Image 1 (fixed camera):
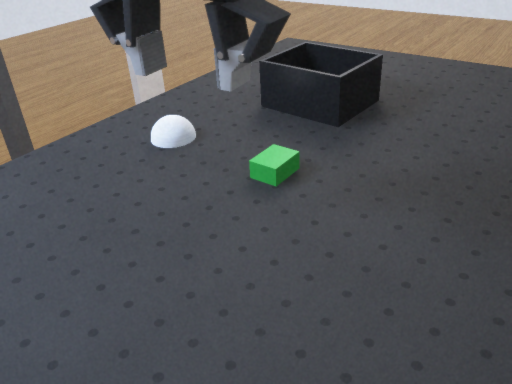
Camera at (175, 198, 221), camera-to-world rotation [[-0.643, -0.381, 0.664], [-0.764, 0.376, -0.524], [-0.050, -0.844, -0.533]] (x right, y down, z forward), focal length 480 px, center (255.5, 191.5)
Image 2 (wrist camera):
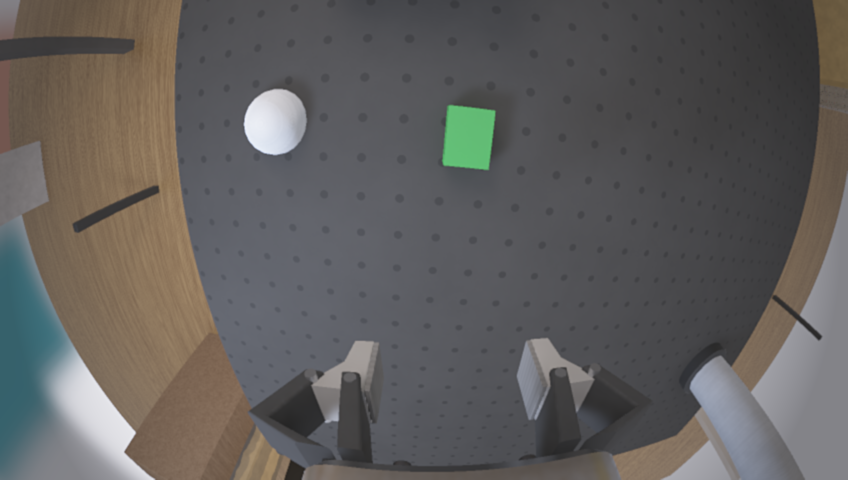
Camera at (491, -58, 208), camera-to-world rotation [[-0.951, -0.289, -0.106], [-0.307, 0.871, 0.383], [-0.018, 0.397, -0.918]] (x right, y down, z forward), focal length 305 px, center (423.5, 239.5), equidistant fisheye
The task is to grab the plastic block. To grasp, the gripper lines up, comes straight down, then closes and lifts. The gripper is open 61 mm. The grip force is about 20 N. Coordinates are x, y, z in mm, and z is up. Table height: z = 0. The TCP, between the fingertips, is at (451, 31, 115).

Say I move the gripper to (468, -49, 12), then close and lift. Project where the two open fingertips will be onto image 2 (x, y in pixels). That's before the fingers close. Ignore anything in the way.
(411, 140) and (506, 142)

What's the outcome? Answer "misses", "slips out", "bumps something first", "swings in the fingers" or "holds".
holds
